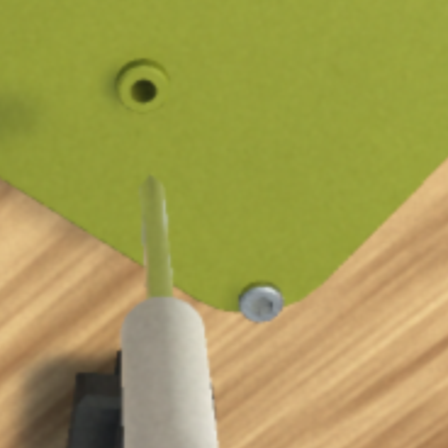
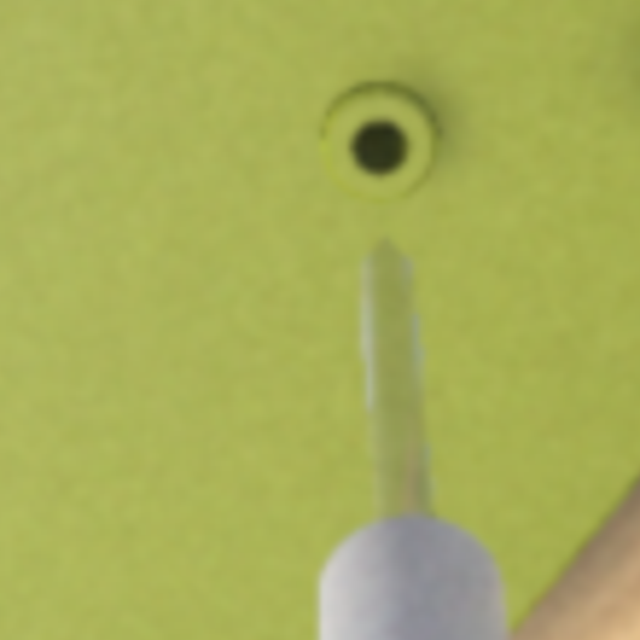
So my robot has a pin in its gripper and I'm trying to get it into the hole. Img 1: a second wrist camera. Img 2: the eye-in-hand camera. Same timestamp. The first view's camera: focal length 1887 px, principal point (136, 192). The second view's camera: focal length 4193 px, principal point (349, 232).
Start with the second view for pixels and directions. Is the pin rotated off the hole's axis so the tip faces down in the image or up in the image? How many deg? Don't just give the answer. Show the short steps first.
Tip at (384, 240)
30 mm back along its center line: (404, 509)
If it were straight, that would be at (391, 414)
The difference has a component of 97.1 px down in the image
At about 21.35 px/mm, that's 97.1 / 21.35 = 4.5 mm
Its rear end leans asin(4.5 / 30) = 9° that way, so its tip points up in the image
So: up, 9°
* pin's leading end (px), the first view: (150, 175)
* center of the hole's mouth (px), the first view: (143, 91)
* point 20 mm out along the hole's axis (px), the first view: (151, 177)
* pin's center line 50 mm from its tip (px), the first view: (167, 395)
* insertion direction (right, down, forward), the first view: [-0.04, -0.53, 0.84]
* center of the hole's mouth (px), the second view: (379, 147)
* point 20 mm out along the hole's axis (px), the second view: (383, 239)
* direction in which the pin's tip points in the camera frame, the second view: [-0.02, -0.40, 0.92]
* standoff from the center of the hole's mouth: 19.8 mm
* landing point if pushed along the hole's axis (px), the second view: (380, 148)
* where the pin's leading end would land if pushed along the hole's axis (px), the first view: (143, 90)
